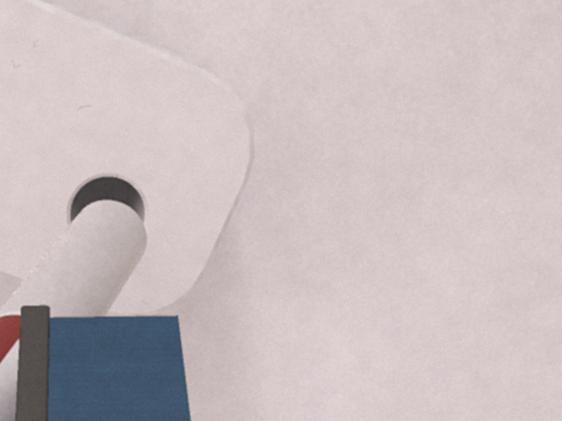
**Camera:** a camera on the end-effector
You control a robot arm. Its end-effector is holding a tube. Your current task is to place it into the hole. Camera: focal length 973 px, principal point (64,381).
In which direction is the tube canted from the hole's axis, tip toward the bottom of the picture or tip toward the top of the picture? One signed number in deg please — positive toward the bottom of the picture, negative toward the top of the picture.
-9
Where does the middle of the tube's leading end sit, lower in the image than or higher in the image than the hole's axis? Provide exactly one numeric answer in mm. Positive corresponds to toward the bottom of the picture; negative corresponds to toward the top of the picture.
0.2
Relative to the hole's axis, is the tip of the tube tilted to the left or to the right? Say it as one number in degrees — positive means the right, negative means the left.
17
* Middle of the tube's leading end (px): (112,233)
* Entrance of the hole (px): (107,214)
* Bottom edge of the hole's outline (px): (107,251)
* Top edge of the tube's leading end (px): (111,200)
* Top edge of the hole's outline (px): (108,177)
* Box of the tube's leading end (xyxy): [79, 200, 145, 264]
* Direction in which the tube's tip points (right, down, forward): [0.31, -0.50, 0.81]
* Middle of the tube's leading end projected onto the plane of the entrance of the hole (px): (109,216)
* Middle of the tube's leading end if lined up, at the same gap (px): (110,231)
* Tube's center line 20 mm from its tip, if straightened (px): (120,281)
